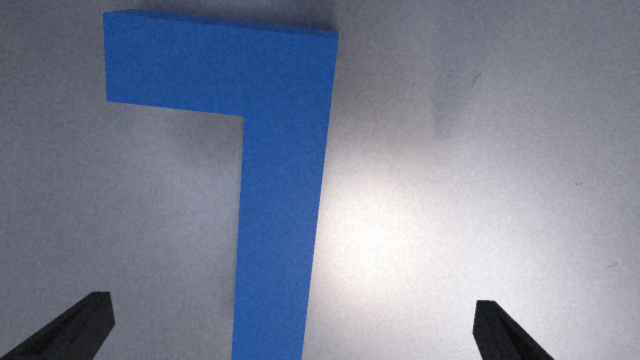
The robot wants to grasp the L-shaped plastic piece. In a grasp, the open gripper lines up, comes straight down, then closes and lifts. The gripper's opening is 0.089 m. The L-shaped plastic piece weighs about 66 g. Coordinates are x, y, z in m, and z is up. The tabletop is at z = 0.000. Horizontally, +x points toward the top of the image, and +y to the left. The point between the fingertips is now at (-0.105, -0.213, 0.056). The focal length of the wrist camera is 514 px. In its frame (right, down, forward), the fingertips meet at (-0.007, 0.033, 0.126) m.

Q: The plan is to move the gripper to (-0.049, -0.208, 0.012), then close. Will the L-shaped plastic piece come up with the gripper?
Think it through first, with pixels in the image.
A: Open fingertips: (128, 55) and (438, 58)
Their height above the table: 0.012 m
Way in: a finger hits the L-shaped plastic piece at (118, 75).
Answer: No
